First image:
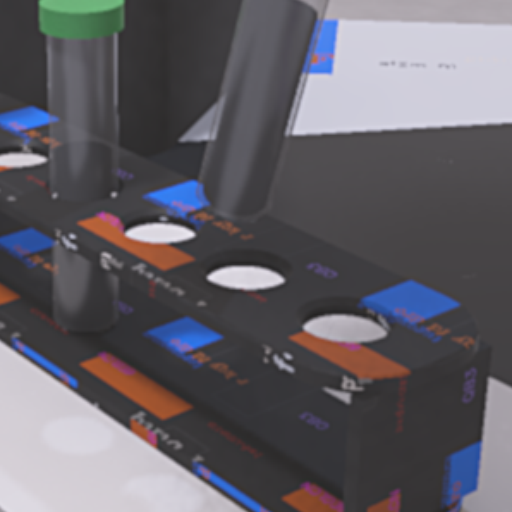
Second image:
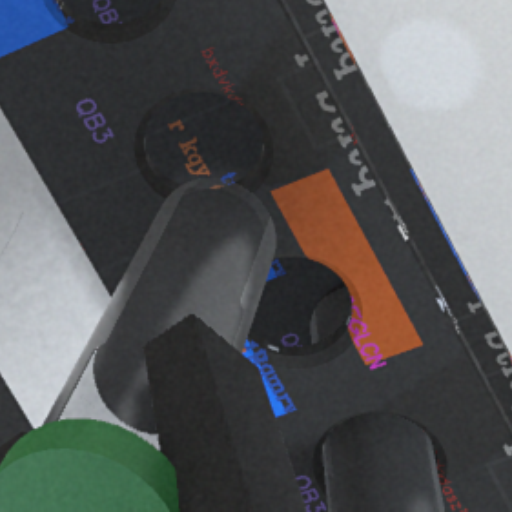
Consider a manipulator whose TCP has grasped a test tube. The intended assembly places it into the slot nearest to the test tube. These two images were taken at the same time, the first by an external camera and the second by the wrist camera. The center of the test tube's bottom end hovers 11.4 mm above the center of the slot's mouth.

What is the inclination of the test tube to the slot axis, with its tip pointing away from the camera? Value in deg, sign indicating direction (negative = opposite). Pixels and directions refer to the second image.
+11
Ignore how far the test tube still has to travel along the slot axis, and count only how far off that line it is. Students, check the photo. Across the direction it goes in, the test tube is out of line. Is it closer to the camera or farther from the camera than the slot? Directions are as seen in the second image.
Farther
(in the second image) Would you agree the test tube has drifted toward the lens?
No
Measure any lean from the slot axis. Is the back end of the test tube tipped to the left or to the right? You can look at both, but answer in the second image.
left
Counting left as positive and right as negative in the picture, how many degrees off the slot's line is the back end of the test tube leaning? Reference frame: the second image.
9°
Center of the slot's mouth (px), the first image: (246, 268)
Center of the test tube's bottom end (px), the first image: (232, 203)
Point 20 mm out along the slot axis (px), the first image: (249, 170)
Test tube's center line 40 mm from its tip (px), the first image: (282, 13)
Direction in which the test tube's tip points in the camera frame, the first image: [-0.14, 0.84, 0.53]
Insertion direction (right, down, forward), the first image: [0.03, 0.92, 0.39]
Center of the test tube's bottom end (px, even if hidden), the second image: (216, 232)
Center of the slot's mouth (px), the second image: (203, 149)
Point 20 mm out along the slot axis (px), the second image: (202, 232)
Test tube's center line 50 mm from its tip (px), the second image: (136, 417)
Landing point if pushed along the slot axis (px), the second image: (216, 186)
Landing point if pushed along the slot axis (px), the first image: (230, 257)
